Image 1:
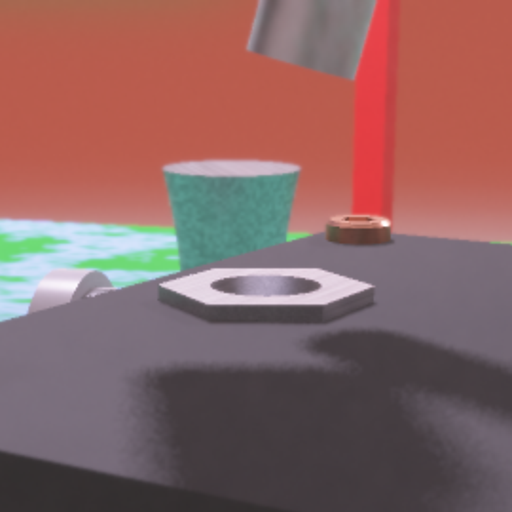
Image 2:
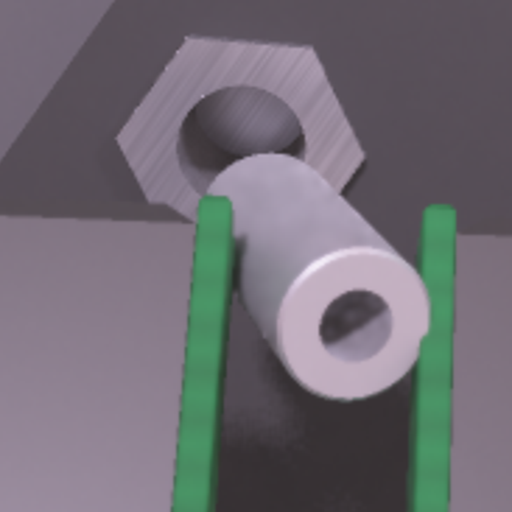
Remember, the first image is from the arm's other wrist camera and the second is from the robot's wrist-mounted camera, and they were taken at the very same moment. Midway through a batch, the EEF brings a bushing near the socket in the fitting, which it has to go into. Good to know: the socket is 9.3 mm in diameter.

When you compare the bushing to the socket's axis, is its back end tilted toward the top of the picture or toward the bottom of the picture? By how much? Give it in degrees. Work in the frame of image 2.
1° down
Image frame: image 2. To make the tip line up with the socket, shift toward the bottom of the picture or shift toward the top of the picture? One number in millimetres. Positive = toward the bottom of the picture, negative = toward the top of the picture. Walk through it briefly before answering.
Tip at (266, 219), socket at (241, 147)
Gap along the axis ≈ 17.7 mm
Pushed straight in, it lands at (276, 156)
Its miss has a component of 9.1 px toward the bottom of the picture
Scale that way ≈ 13.29 px/mm
Offset = 9.1 / 13.29 = 0.7 mm
=> -0.7
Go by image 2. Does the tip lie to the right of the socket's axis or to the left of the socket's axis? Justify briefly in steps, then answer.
Tip at (266, 219), socket at (241, 147)
Gap along the axis ≈ 17.7 mm
Pushed straight in, it lands at (276, 156)
Its miss has a component of 35.0 px to the right
Scale that way ≈ 13.82 px/mm
Offset = 35.0 / 13.82 = 2.5 mm
=> right
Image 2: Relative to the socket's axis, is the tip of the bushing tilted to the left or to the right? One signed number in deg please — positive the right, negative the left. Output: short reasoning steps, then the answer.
Tip at (266, 219)
20 mm back along its center line: (344, 312)
If it were straight, that would be at (250, 313)
The difference has a component of 94.0 px to the right
At about 18.1 px/mm, that's 94.0 / 18.1 = 5.2 mm
Its back end leans asin(5.2 / 20) = 15° that way, so its tip points to the left
=> -15
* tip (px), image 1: (300, 64)
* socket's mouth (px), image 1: (265, 285)
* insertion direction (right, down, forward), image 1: [0.00, 0.95, 0.31]
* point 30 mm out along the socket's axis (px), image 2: (213, 264)
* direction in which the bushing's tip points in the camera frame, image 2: [-0.38, -0.17, 0.91]
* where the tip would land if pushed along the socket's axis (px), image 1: (297, 286)
